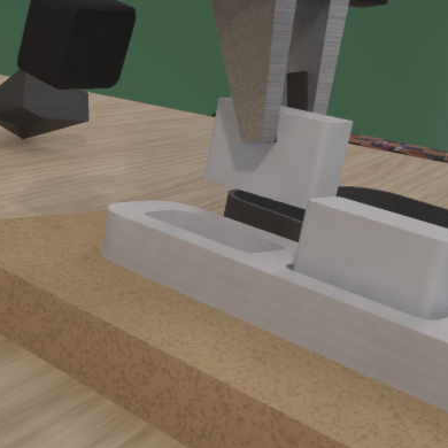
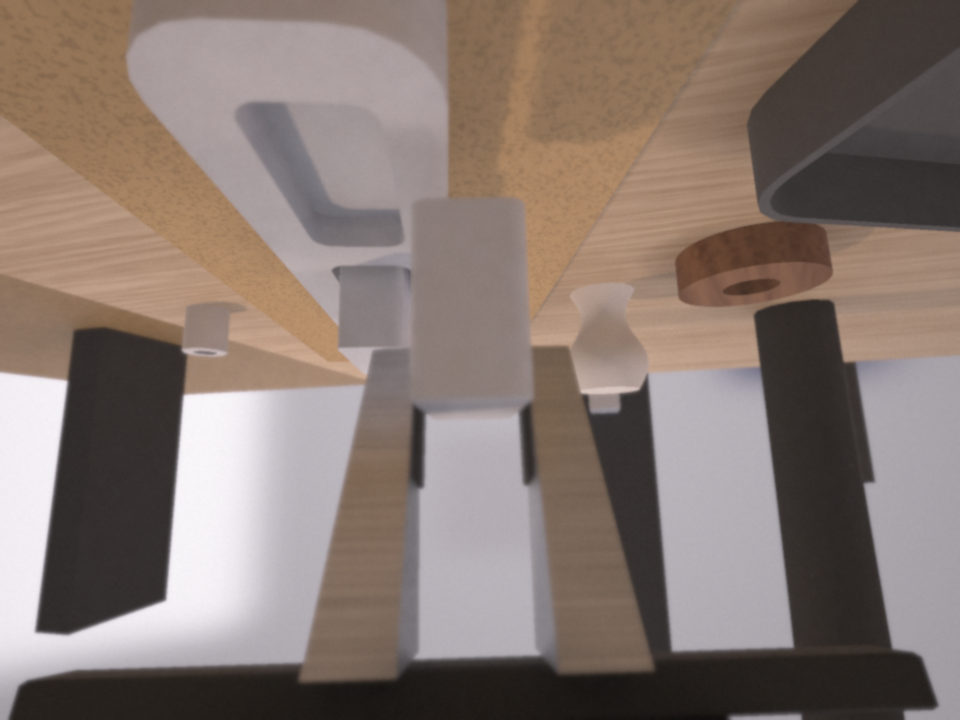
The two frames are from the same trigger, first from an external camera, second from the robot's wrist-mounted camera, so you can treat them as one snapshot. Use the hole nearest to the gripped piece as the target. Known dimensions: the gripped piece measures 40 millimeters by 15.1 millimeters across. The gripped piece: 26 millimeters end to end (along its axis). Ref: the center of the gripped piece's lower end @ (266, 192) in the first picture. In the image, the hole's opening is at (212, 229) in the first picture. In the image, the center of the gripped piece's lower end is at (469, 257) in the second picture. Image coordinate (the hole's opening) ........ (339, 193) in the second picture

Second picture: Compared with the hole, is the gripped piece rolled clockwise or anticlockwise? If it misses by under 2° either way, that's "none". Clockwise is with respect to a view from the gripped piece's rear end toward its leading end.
Anticlockwise
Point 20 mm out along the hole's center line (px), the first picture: (224, 164)
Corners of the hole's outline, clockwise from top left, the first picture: (139, 212), (180, 209), (290, 248), (248, 253)
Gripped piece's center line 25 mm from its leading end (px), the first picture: (283, 112)
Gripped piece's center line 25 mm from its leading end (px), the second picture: (472, 406)
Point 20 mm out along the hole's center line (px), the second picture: (335, 308)
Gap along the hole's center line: 10.9 mm
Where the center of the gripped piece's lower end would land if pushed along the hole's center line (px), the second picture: (467, 197)
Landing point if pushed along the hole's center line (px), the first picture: (259, 225)
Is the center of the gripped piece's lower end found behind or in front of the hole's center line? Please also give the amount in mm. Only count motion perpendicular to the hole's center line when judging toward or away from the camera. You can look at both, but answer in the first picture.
Behind, 16.6 mm
